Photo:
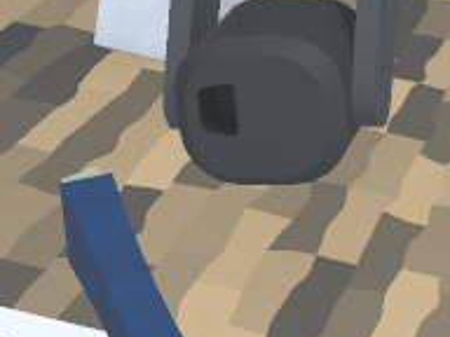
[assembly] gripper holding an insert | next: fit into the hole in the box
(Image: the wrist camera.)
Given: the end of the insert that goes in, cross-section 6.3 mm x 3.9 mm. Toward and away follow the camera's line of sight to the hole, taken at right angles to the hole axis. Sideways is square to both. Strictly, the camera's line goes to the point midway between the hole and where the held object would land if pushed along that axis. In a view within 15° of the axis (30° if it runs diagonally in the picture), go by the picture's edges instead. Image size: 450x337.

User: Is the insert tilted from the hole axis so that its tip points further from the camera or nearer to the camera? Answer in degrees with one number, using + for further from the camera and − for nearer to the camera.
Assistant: 26
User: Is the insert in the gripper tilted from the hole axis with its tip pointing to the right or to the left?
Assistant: Left
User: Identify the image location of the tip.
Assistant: [81, 197]
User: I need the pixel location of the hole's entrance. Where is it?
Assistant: [217, 110]
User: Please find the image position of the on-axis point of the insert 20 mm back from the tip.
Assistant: [112, 266]
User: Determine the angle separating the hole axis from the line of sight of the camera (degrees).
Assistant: 30
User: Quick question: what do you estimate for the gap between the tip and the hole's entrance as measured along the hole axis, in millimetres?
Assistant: 30.2
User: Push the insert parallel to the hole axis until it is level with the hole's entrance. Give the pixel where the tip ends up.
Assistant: [185, 86]
